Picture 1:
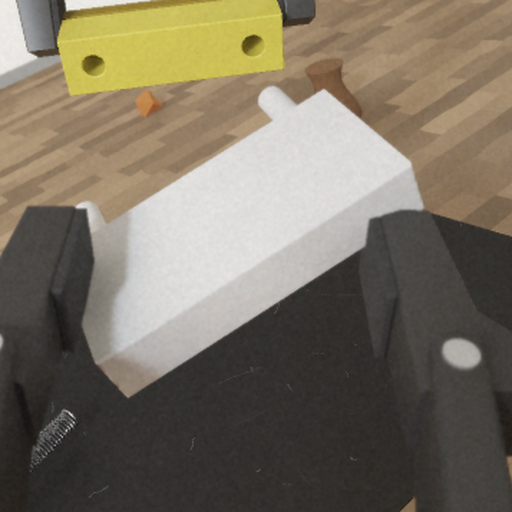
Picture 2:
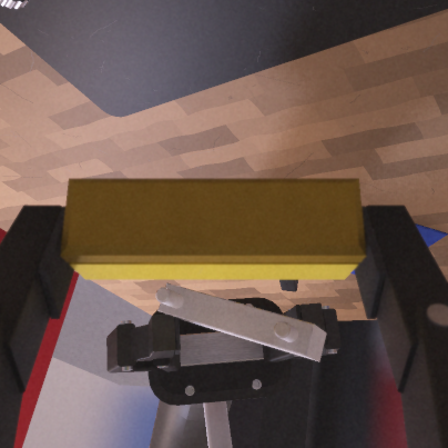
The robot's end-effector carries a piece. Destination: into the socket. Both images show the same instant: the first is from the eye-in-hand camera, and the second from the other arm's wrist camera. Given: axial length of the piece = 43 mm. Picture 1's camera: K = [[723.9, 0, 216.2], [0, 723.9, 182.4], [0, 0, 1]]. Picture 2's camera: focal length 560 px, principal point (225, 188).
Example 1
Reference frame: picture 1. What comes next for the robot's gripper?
Tilt the piece's rear end 18 degrees to the left, pivoting on its leading end. Twist it 18 degrees clockwise, as seen from its rear end. Move the piece 6.2 mm further from the camera. Then guide it straight in.
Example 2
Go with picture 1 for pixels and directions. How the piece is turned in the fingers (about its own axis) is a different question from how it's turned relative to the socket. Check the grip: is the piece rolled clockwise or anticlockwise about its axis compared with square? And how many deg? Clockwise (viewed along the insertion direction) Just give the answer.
Anticlockwise, 23 degrees
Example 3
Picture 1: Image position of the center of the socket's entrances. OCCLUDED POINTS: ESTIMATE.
(173, 56)
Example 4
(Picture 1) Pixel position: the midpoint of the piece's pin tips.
(177, 153)
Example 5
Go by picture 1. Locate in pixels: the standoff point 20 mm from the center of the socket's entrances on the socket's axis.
(175, 90)
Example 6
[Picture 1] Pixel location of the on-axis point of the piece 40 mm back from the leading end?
(260, 271)
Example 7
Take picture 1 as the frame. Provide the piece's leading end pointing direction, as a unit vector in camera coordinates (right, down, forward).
[-0.38, -0.52, 0.77]
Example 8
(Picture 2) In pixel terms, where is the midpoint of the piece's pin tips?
(219, 311)
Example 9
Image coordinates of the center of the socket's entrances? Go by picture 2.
(215, 245)
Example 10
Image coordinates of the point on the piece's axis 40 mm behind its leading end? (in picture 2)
(251, 325)
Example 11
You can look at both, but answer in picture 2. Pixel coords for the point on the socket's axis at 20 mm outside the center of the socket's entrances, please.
(216, 265)
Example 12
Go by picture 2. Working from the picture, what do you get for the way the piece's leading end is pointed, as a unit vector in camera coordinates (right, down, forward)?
[-0.31, -0.34, -0.89]
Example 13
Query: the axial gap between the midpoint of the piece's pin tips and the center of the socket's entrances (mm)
59.3 mm
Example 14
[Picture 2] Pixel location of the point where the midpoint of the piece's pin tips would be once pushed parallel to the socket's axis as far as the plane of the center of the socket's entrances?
(216, 270)
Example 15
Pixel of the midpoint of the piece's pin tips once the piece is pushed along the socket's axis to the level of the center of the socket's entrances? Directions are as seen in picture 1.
(171, 35)
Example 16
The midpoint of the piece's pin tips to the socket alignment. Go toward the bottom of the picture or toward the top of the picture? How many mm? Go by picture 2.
Up, 6.2 mm
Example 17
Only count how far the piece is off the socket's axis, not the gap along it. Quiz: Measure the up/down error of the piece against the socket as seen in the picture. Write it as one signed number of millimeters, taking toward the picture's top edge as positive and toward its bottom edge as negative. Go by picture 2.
-6.2 mm
